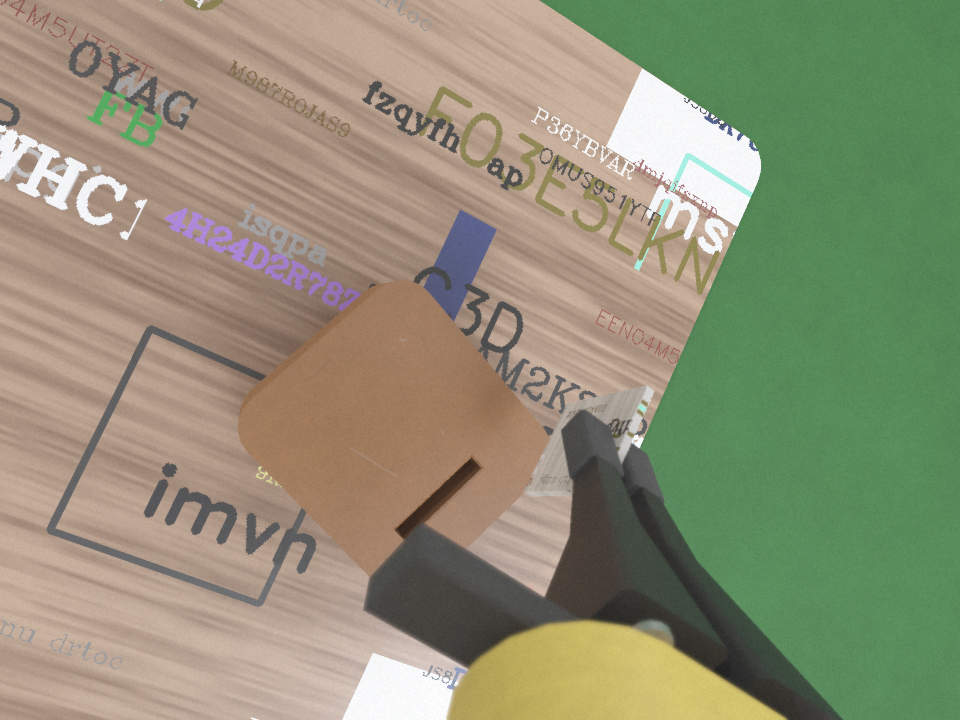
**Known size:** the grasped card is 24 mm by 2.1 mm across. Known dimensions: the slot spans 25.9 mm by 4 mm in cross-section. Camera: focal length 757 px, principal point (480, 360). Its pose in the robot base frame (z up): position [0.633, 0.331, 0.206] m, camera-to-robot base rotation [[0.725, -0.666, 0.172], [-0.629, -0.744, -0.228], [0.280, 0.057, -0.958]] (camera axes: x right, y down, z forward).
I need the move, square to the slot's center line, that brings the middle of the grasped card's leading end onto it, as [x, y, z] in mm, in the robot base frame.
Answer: [-26.4, 4.4, 0.0]

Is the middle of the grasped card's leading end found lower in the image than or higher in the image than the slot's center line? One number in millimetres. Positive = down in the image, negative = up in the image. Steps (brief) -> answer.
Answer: Leading end at (548, 449), slot at (439, 499)
Gap along the axis ≈ 15.4 mm
Pushed straight in, it lands at (526, 438)
Its miss has a component of 55.4 px up in the image
Scale that way ≈ 3.96 px/mm
Offset = 55.4 / 3.96 = 14.0 mm
Answer: -14.0

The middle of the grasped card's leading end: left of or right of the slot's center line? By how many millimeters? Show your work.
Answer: Leading end at (548, 449), slot at (439, 499)
Gap along the axis ≈ 15.4 mm
Pushed straight in, it lands at (526, 438)
Its miss has a component of 87.6 px right
Scale that way ≈ 3.84 px/mm
Offset = 87.6 / 3.84 = 22.8 mm
Answer: Right, 22.8 mm

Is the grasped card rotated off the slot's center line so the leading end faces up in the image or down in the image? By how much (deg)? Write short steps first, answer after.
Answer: Leading end at (548, 449)
30 mm back along its center line: (622, 439)
If it were straight, that would be at (605, 475)
The difference has a component of 33.6 px up in the image
At about 5.02 px/mm, that's 33.6 / 5.02 = 6.7 mm
Its tail end leans asin(6.7 / 30) = 13° that way, so its leading end points down in the image
Answer: Down, 13°

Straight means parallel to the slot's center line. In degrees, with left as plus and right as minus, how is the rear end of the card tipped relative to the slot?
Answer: -8°

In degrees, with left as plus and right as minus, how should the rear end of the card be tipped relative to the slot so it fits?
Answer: +8°

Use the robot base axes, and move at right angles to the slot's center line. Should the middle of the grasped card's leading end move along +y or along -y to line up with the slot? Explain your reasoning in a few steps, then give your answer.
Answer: Move right ≈ -22.8 mm, along [0.76, -0.65, 0.00]
Move down in the image ≈ 14.0 mm, along [-0.65, -0.76, 0.00]
y: -22.8 × -0.65 + 14.0 × -0.76 = 4.2 mm
Answer: +y

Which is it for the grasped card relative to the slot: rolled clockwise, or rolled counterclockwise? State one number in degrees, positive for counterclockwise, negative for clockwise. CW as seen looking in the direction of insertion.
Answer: 14

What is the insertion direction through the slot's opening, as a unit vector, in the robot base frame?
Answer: [0.00, 0.00, -1.00]
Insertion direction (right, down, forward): [-0.28, -0.06, 0.96]
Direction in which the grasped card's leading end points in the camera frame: [-0.41, 0.17, 0.90]
